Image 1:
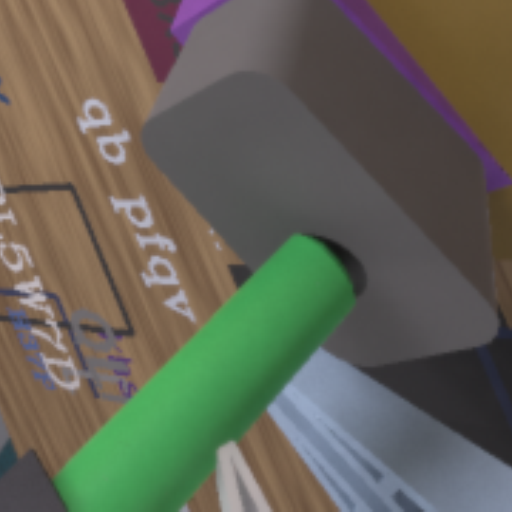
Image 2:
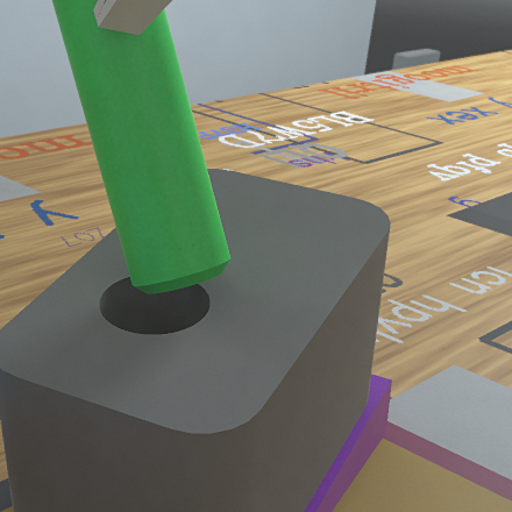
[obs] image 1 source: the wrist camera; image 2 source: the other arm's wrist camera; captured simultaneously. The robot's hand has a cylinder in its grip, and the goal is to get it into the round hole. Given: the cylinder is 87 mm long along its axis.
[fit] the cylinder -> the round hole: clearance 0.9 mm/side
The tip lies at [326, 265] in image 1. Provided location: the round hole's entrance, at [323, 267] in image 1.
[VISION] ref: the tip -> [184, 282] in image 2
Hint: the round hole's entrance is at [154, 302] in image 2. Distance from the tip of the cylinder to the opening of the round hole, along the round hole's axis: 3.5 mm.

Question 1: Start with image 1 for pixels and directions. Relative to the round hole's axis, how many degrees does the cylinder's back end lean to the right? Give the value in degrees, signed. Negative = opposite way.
-28

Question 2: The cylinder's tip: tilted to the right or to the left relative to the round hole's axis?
right

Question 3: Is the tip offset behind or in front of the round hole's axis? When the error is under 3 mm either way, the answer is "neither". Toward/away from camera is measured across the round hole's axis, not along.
in front

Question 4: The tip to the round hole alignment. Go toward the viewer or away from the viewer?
away

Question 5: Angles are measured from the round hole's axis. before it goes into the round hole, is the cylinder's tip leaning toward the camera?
yes

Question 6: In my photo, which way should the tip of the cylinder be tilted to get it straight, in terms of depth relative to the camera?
Away from the camera

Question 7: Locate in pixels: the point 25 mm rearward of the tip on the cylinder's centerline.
[253, 344]

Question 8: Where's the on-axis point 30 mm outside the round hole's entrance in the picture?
[304, 399]

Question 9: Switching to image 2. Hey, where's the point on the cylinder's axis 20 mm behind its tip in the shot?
[153, 169]

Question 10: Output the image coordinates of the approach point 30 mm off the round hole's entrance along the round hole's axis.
[150, 143]

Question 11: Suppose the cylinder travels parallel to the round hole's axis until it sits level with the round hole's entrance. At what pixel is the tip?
[184, 299]

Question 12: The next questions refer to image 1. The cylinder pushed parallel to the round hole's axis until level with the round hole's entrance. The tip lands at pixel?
[328, 252]

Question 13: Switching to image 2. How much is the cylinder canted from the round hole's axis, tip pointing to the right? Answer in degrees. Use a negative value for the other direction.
+15

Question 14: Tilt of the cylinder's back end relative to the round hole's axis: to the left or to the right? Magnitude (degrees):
15 degrees left
